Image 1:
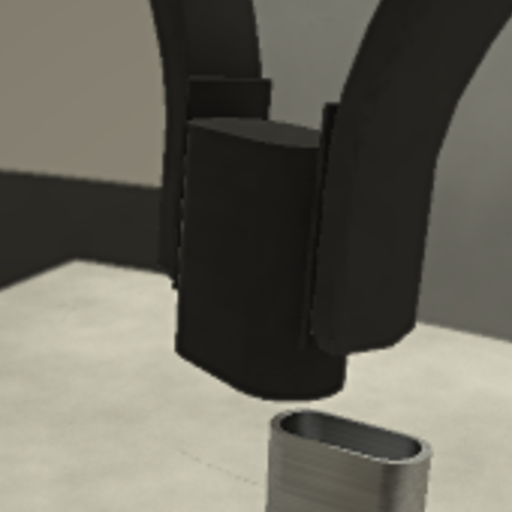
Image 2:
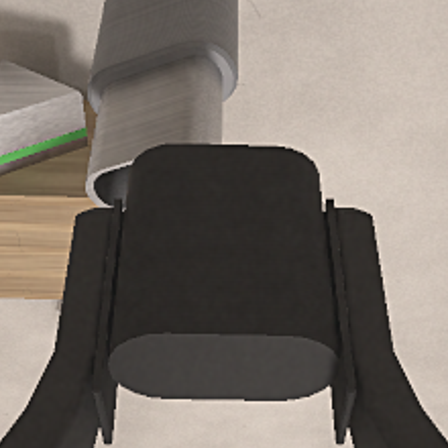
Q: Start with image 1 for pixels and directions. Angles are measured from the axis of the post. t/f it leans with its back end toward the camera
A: false

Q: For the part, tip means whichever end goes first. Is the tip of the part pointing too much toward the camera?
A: Yes

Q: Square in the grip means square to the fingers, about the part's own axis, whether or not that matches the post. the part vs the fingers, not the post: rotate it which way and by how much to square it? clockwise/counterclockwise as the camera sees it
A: counterclockwise, 2°

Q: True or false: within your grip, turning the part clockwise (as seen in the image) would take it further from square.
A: True

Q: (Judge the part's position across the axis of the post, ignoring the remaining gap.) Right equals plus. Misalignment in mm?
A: -9.8 mm

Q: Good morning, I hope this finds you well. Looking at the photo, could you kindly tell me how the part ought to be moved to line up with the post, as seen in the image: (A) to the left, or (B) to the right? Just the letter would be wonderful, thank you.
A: B

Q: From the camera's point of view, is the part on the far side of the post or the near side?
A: The far side

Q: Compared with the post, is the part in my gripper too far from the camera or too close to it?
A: It's too far from the camera.

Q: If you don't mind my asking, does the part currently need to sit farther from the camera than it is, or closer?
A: closer

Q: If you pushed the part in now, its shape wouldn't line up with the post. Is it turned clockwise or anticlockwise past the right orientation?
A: It's turned clockwise past it.
